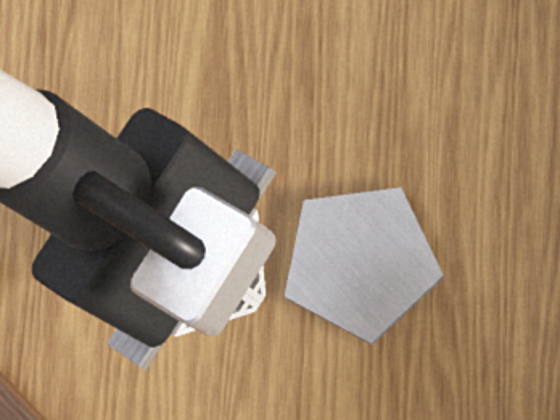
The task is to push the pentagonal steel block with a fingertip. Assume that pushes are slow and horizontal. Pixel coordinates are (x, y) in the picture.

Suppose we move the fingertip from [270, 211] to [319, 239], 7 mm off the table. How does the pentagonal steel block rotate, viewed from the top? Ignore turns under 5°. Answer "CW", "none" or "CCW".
none
